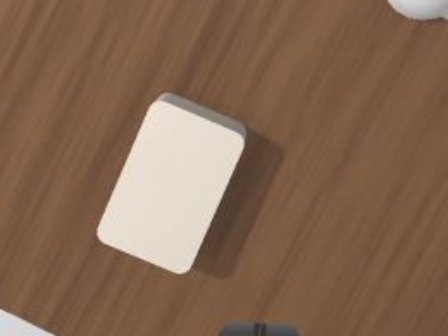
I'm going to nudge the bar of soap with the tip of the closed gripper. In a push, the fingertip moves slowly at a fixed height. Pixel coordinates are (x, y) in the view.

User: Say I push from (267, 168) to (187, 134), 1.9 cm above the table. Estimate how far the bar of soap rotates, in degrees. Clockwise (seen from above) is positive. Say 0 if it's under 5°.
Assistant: -36
